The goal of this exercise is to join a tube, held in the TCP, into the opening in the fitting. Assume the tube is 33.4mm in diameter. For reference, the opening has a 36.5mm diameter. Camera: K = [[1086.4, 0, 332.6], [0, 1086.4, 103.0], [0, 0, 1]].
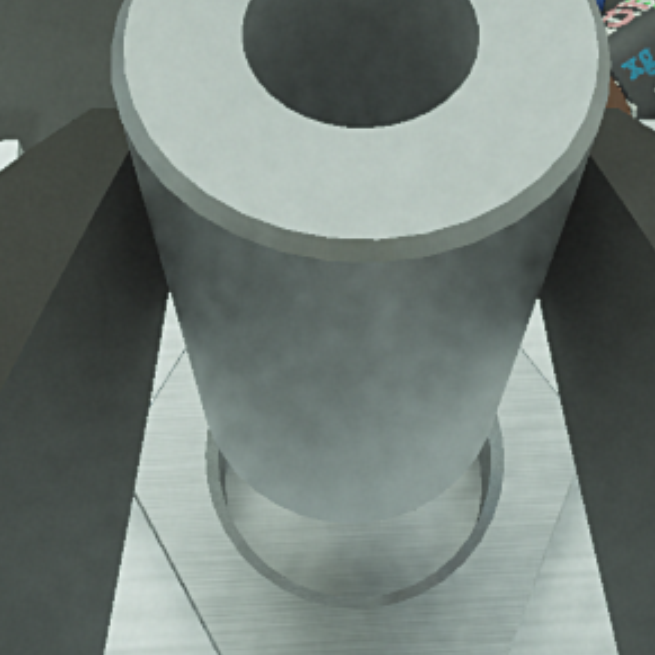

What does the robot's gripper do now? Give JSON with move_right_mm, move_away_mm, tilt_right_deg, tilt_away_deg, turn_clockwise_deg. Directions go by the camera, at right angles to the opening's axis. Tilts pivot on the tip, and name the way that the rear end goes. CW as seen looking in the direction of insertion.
{"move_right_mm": 1.0, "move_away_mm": 0.1, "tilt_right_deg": 0, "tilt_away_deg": 0, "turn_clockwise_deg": 0}
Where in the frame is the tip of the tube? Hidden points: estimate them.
x=349, y=368
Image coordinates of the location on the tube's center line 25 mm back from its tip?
x=352, y=266
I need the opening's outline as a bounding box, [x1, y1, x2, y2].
[218, 319, 492, 594]
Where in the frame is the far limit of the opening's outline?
x=359, y=319
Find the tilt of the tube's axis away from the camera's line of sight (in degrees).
21.5
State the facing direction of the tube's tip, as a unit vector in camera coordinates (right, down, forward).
[0.00, 0.58, 0.82]
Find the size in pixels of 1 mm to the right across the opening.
7.5
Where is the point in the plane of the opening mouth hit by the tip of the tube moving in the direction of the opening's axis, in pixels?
x=346, y=447
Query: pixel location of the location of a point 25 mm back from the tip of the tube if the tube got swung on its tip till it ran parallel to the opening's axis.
x=352, y=266
